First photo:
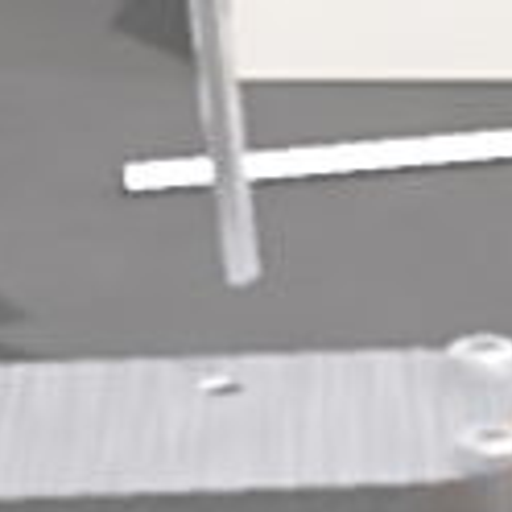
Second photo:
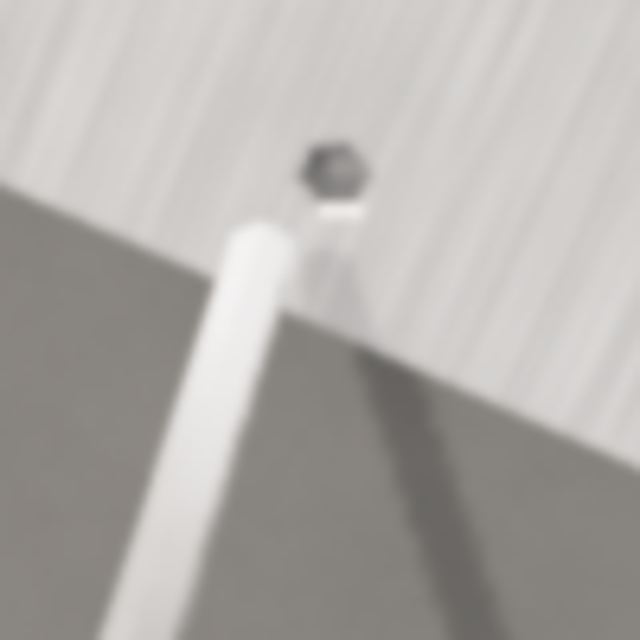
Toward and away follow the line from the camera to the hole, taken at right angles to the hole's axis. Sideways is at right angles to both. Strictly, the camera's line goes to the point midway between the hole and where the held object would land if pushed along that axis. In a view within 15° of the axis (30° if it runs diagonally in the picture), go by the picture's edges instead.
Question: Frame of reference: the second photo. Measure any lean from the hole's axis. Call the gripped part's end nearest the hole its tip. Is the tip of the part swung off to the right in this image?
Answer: No.
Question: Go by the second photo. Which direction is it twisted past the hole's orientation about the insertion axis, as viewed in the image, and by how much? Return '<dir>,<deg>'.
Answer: counterclockwise,21
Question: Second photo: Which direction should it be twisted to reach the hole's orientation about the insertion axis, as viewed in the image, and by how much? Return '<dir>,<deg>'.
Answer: clockwise,21
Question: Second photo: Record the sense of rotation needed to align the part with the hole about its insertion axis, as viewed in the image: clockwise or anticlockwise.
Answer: clockwise
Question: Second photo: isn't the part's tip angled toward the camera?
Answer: no
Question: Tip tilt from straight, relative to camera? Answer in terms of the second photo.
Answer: 2° away from the camera.
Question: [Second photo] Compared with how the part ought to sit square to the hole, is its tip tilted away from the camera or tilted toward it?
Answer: Away from the camera
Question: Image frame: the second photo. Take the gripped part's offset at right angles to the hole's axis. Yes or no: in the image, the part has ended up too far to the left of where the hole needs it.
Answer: Yes
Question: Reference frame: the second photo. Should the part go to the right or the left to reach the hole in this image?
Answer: The right
